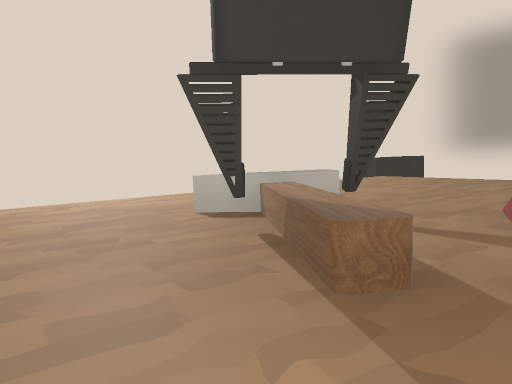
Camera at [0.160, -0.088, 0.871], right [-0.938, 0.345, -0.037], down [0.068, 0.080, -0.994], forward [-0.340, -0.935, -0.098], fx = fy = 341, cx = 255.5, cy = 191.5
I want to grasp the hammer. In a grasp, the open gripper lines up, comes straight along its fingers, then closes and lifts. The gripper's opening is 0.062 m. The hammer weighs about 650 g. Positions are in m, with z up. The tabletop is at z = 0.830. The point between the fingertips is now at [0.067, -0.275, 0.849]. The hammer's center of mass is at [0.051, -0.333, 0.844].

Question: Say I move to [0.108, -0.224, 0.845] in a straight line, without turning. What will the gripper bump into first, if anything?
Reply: The hammer
